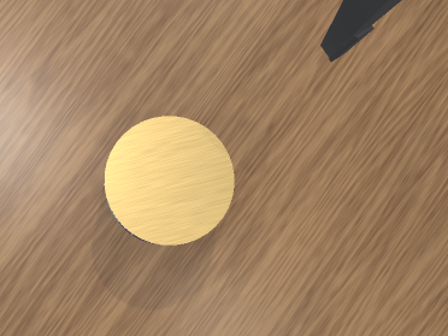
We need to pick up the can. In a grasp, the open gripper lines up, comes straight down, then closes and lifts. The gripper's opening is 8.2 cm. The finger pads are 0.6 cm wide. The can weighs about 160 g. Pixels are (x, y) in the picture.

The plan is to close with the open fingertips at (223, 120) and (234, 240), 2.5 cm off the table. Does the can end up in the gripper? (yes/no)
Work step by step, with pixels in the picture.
Way in: clear.
The fingers overlap it by 1.0 cm from their tips.
They meet a corner or a slope.
That's too steep for friction to hold.
Answer: no
